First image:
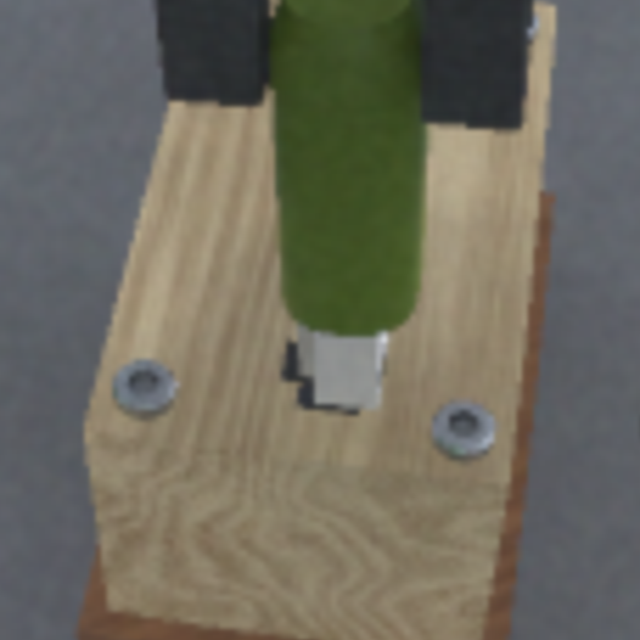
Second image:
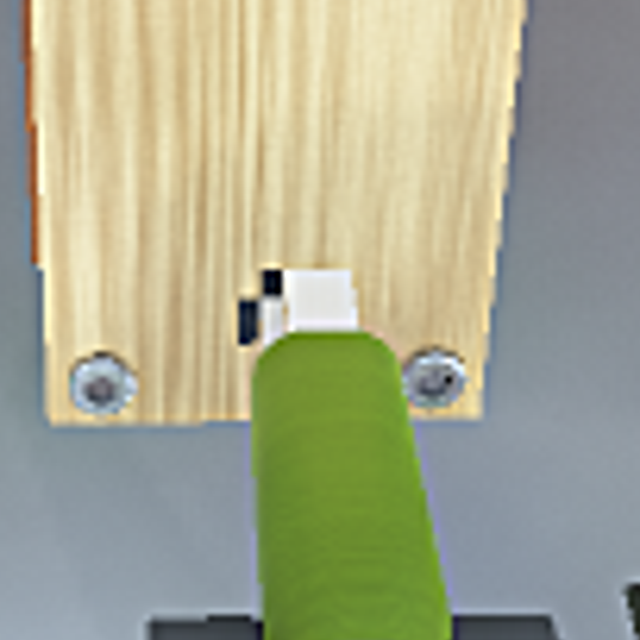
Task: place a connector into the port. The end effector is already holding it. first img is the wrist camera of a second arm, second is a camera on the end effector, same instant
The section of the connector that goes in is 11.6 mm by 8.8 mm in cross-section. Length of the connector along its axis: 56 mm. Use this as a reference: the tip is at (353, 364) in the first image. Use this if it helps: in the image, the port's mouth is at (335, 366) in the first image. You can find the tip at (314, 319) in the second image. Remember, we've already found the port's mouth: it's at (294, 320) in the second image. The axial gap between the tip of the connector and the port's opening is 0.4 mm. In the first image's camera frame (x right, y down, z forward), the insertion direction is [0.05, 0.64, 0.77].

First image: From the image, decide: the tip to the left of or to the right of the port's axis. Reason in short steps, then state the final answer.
Tip at (353, 364), port at (335, 366)
Gap along the axis ≈ 0.4 mm
Pushed straight in, it lands at (353, 366)
Its miss has a component of 18.3 px to the right
Scale that way ≈ 9.28 px/mm
Offset = 18.3 / 9.28 = 2.0 mm
=> right
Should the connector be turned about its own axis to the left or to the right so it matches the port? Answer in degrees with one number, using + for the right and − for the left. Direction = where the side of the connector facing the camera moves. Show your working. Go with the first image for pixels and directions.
Across its tip, its midline runs from (313, 360) to (394, 368)
Matched to the port, that would run from (313, 360) to (394, 368)
So it's rolled about 0°
=> 0
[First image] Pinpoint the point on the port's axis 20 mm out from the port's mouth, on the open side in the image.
(339, 248)
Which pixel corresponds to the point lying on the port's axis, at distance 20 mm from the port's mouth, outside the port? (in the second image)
(313, 435)
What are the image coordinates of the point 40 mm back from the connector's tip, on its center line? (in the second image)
(346, 572)
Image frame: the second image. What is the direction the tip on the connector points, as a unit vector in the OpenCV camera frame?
[-0.04, -0.50, 0.87]
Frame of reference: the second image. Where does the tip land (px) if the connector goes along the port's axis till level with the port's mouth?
(313, 317)
